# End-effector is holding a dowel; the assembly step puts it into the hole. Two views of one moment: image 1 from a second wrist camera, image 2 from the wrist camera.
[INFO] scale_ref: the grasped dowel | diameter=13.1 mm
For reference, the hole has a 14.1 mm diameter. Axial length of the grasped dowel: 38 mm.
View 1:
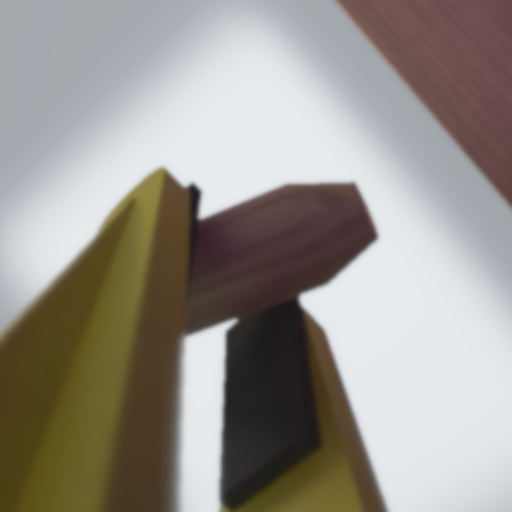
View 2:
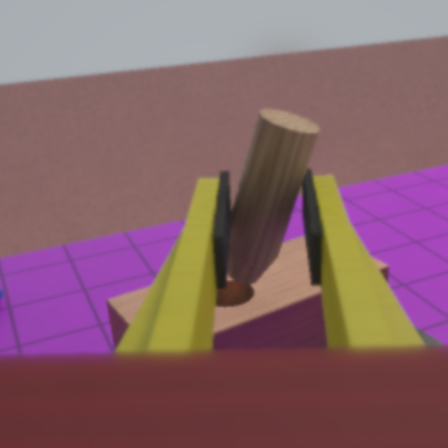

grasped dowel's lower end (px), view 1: [367, 209]
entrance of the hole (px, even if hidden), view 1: [454, 130]
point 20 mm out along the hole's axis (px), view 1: [338, 219]
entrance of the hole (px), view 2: [228, 293]
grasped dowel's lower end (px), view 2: [242, 276]
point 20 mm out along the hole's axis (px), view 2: [224, 223]
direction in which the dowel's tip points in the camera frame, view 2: [-0.27, 0.85, 0.46]
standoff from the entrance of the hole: 12.8 mm
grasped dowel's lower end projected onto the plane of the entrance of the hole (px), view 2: [244, 322]
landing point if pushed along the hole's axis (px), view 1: [454, 142]
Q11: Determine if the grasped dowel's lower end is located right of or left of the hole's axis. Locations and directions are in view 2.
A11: right
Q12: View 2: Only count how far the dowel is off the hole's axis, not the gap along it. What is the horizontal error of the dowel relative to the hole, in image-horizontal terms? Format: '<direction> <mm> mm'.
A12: right 3.7 mm
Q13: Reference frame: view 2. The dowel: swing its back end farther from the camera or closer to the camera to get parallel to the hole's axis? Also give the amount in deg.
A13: farther, 1°
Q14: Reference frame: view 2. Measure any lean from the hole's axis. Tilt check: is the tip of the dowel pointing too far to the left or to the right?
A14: left
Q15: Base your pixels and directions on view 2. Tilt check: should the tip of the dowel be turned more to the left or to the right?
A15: right
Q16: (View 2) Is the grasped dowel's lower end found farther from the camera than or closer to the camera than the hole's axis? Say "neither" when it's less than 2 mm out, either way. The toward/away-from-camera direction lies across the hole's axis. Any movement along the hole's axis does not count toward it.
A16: closer
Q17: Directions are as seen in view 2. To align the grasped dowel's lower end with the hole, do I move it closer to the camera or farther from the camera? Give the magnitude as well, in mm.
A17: farther, 14.2 mm
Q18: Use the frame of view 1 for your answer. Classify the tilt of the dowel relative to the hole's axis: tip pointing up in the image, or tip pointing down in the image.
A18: down
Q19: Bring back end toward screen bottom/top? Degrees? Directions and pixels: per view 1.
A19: Toward screen bottom, 16°
